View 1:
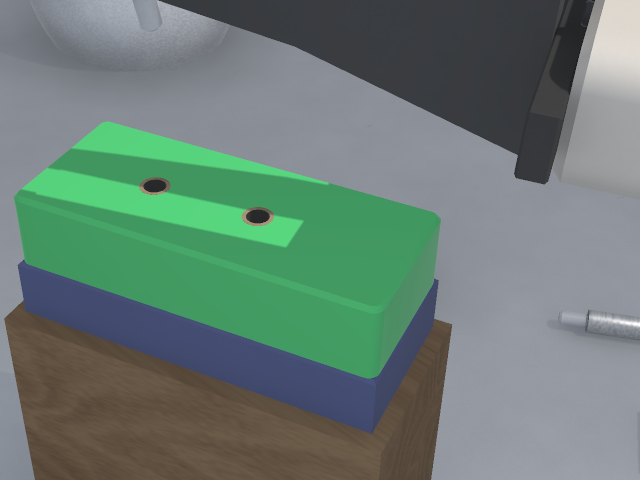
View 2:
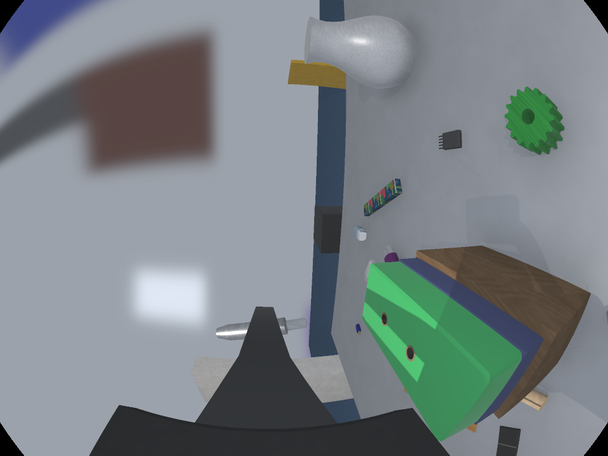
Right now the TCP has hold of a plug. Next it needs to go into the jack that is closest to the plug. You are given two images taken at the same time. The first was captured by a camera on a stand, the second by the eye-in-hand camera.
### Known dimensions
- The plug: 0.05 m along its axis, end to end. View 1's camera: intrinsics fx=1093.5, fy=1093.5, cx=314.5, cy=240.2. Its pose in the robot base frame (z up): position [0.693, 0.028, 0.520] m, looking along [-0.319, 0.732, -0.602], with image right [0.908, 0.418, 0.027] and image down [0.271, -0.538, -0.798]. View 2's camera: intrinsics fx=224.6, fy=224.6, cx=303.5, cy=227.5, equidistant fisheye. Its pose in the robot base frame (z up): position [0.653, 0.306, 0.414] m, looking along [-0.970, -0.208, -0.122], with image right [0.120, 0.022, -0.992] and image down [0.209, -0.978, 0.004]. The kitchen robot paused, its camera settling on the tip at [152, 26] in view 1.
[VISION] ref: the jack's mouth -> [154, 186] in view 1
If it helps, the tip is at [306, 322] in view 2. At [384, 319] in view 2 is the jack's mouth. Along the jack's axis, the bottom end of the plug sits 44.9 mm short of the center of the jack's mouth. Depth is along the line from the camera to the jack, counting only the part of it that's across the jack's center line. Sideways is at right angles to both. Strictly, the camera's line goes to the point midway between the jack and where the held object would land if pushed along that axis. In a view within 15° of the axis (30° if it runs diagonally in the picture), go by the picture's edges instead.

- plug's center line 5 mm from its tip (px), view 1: [147, 9]
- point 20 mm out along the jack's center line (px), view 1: [150, 121]
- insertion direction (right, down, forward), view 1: [-0.03, 0.80, 0.60]
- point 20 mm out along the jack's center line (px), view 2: [351, 323]
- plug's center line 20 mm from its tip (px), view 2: [269, 328]
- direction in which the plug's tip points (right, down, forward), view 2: [0.98, -0.20, -0.01]
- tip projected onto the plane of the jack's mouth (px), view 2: [385, 314]
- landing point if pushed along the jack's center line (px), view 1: [162, 179]
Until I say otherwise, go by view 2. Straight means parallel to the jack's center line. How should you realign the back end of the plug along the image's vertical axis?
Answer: Tilt it up
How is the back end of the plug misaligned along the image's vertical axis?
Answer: Tilted down
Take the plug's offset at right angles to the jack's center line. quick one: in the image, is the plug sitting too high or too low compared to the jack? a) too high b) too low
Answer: a
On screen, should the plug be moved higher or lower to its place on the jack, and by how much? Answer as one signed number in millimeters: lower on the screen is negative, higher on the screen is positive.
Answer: -2.9 mm
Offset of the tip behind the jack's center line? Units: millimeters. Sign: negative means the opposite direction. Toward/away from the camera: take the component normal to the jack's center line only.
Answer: -2.4
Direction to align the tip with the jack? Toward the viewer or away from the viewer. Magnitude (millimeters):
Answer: 2.4 mm away
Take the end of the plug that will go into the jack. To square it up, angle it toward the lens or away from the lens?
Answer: Away from the lens
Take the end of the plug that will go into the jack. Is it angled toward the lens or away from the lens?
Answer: Toward the lens
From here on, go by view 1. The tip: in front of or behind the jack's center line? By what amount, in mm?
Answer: 3.0 mm behind
